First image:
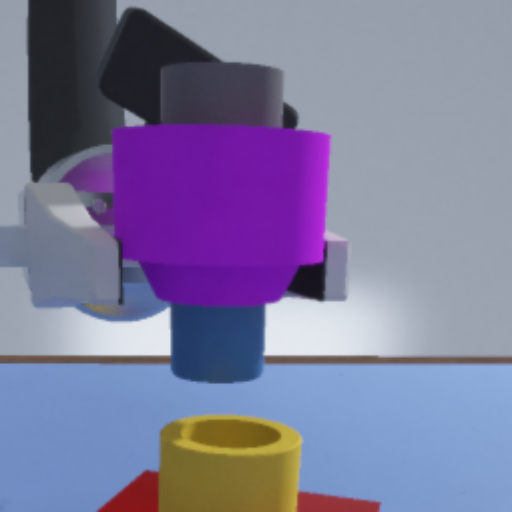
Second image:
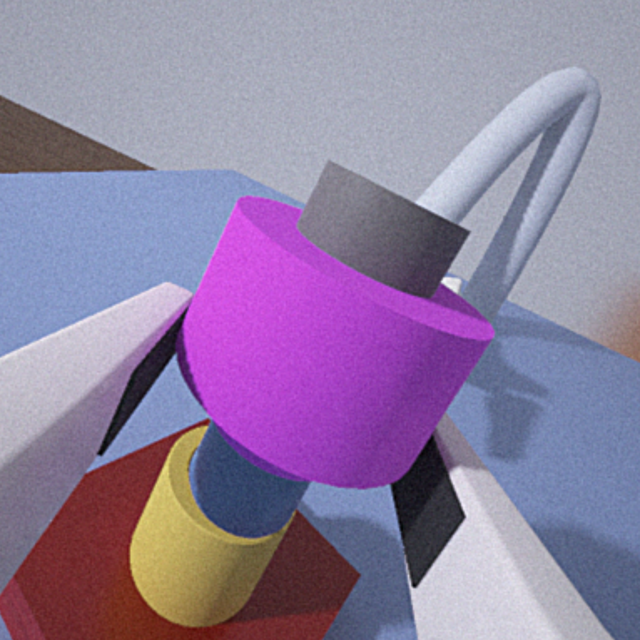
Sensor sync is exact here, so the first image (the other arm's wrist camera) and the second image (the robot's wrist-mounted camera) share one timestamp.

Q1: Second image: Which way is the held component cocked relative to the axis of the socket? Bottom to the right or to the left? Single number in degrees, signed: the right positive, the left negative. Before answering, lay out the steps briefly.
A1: Bottom at (241, 485)
50 mm back along its center line: (349, 283)
If it were straight, that would be at (344, 281)
The difference has a component of 5.8 px to the right
At about 5.41 px/mm, that's 5.8 / 5.41 = 1.1 mm
Its rear end leans asin(1.1 / 50) = 1° that way, so its bottom points to the left
Final answer: -1
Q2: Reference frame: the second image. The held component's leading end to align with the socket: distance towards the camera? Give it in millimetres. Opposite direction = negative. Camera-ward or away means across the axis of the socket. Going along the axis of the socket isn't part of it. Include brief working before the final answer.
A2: The second image: bottom at (241, 485), socket at (235, 475)
The first image: bottom at (217, 373), socket at (230, 433)
Let g be the gap along the axis, d the offset away from the second image's camera, and s the offset to the right in the second image
s ≈ 2.4 mm
In the second image it looks -1.1 mm out along the axis: 0.74 g + 0.67 d - 0.01 s = -1.1
In the first image it looks 15.0 mm out along the axis: 0.96 g - 0.28 d - 0.04 s = 15.0
Solving: g = 11.5 mm, d = -14.4 mm
Final answer: -14.4
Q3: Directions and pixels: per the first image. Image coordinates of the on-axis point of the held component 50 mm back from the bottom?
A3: (221, 161)
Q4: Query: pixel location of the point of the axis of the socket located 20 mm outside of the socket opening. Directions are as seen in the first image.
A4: (234, 351)
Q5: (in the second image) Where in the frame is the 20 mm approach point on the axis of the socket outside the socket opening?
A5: (266, 411)
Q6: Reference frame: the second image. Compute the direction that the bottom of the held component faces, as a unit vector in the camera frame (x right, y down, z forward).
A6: [-0.44, 0.87, 0.21]
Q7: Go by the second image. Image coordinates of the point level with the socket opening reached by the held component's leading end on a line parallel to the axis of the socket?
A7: (221, 526)
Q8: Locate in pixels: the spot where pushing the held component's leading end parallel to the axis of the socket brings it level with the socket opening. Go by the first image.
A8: (215, 417)
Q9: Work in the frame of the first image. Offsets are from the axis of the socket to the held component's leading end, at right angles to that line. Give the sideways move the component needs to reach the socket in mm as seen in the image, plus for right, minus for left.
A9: +4.1 mm
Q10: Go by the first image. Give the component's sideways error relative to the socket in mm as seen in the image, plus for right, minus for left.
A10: -4.1 mm
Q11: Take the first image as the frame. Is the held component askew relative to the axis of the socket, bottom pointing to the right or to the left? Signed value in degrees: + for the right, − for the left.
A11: 1
